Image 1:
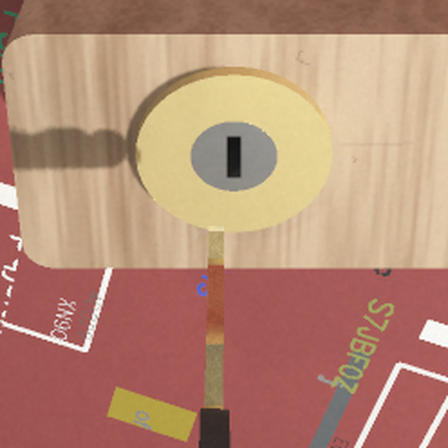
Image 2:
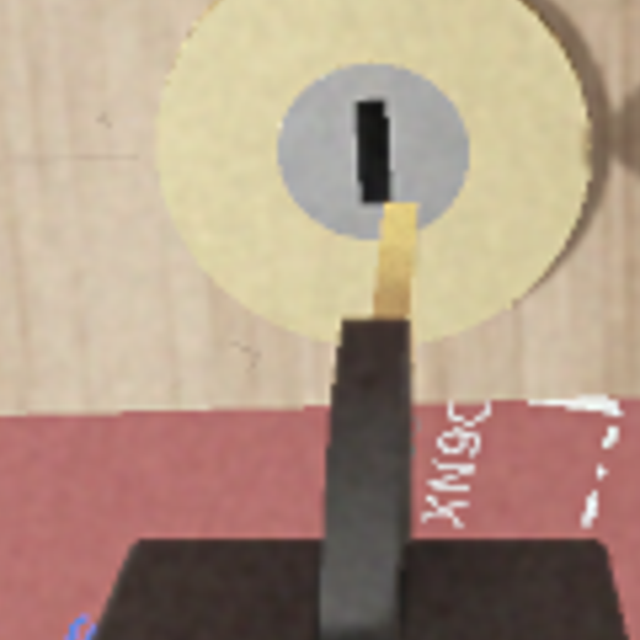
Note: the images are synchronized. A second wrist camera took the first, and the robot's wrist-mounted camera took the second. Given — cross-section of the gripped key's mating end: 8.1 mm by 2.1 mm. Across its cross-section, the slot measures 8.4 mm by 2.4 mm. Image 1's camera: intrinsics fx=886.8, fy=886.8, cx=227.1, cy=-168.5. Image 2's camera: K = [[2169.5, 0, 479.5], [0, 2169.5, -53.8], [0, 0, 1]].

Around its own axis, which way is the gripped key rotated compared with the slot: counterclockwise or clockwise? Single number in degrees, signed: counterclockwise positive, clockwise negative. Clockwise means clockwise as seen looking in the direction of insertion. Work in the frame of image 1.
-2
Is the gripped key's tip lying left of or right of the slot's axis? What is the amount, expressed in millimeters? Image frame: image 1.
Left, 2.7 mm
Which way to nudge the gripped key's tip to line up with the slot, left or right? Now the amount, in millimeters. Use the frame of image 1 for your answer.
Right, 2.7 mm
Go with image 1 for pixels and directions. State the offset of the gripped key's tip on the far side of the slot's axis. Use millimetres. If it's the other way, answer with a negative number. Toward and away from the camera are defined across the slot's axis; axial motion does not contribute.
+0.1
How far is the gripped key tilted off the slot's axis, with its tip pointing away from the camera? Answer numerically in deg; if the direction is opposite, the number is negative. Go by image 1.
-2
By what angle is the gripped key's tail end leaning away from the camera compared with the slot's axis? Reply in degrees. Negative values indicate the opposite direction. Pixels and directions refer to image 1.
+2
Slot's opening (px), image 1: [234, 156]
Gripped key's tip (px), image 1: [216, 232]
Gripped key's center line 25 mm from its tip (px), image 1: [213, 401]
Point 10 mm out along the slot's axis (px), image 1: [234, 203]
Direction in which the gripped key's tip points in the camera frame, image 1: [0.00, -0.40, 0.92]
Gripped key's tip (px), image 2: [402, 243]
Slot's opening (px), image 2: [373, 152]
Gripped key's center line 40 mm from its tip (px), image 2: [374, 575]
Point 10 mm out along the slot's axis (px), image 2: [366, 210]
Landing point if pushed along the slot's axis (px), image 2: [410, 150]
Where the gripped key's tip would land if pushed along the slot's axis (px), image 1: [217, 157]
